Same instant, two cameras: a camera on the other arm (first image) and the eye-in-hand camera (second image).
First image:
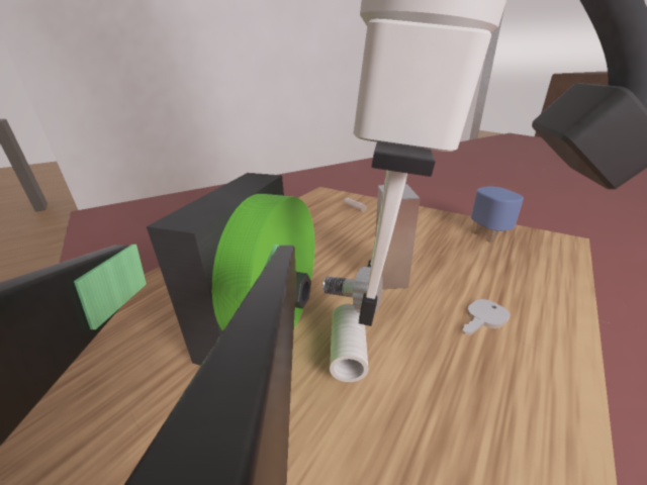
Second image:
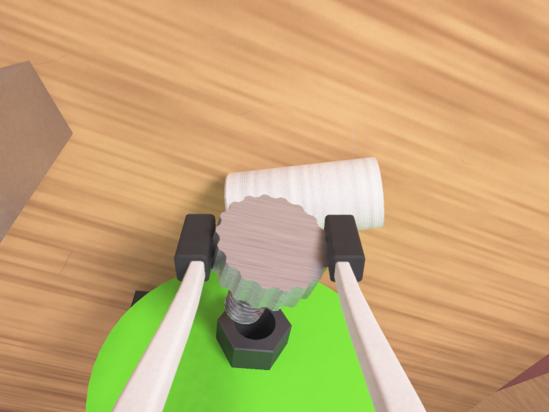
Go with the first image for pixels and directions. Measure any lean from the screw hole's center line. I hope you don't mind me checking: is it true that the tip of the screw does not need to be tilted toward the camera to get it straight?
No
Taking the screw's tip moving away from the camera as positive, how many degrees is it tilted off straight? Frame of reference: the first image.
12°
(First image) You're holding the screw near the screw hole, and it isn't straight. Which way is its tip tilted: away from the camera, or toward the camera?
away
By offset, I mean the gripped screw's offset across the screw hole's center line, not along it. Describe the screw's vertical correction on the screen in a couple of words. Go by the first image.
Move it down
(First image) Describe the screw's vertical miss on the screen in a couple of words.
Too far up
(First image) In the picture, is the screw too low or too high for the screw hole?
It's too high in the picture.
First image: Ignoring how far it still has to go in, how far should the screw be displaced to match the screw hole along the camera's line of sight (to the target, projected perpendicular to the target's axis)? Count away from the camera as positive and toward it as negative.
-1 mm
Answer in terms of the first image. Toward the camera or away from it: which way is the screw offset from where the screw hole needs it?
Away
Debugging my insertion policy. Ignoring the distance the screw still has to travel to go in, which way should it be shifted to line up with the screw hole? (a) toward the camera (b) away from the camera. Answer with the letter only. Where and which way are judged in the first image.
a
